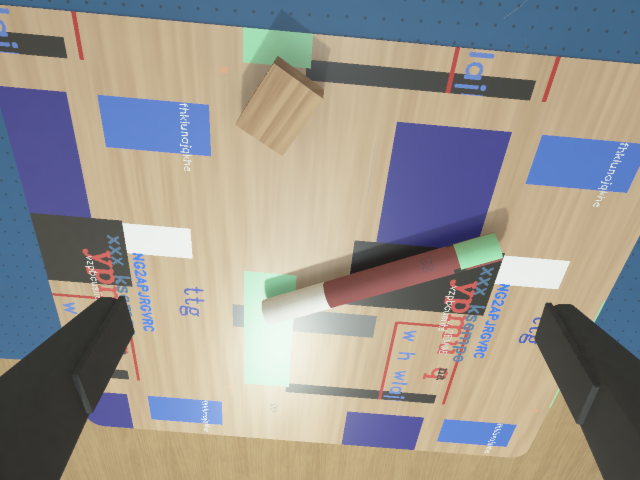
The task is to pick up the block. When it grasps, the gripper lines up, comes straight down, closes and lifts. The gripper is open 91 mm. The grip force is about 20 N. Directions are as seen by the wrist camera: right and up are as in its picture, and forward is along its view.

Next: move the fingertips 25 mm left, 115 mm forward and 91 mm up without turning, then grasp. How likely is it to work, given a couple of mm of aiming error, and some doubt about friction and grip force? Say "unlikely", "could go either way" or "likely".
could go either way
